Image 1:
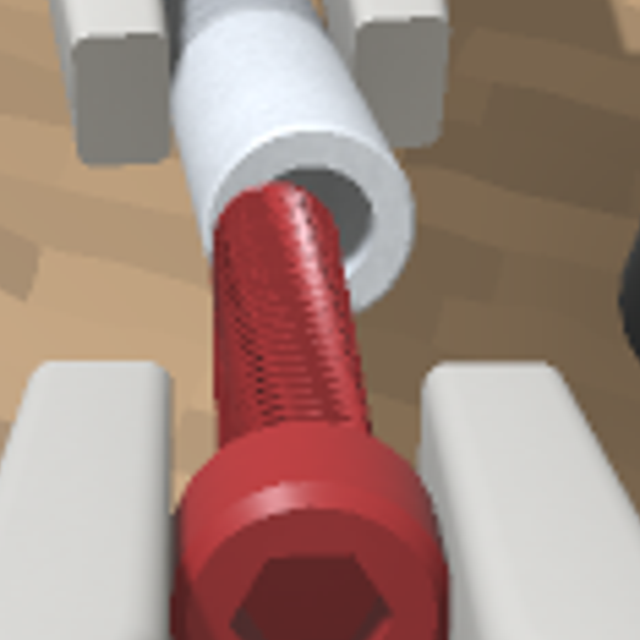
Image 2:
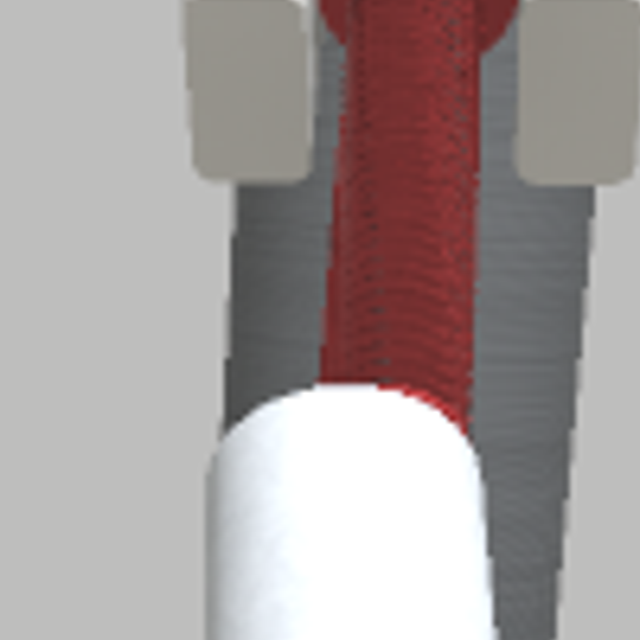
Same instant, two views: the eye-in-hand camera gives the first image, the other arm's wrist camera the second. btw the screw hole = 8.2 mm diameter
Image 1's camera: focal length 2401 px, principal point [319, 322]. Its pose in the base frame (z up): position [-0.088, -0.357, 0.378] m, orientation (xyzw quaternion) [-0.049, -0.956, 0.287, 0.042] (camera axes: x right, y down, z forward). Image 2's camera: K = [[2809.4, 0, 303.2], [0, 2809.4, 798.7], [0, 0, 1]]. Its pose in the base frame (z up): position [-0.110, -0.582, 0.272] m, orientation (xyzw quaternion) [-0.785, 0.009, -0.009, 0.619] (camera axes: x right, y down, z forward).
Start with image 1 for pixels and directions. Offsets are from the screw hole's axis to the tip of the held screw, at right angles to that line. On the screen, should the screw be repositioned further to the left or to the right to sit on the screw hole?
It should be repositioned further to the right.
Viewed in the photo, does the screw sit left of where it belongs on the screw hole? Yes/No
Yes
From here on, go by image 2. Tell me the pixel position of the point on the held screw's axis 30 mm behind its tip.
[411, 100]
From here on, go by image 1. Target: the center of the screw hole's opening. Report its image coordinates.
[310, 228]
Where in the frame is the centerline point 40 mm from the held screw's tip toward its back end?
[303, 527]
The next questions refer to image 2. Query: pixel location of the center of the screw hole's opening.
[342, 486]
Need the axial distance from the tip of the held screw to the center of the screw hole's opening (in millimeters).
2.3 mm
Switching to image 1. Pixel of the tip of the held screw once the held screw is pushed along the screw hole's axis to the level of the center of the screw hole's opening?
[270, 228]
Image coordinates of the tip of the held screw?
[274, 240]
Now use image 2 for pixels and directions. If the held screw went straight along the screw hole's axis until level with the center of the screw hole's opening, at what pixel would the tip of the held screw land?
[393, 483]
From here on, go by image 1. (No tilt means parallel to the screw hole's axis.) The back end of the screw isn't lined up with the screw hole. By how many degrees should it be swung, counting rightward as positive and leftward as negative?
+4°
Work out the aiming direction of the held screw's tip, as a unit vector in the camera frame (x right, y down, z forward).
[-0.05, -0.37, 0.93]
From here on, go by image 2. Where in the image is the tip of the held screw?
[391, 452]
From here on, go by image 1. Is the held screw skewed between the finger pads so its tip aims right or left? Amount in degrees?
0°
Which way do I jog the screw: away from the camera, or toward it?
away
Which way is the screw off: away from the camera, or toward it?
toward
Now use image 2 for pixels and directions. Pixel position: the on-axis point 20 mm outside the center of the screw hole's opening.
[332, 233]
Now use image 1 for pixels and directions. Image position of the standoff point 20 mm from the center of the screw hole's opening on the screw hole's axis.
[354, 343]
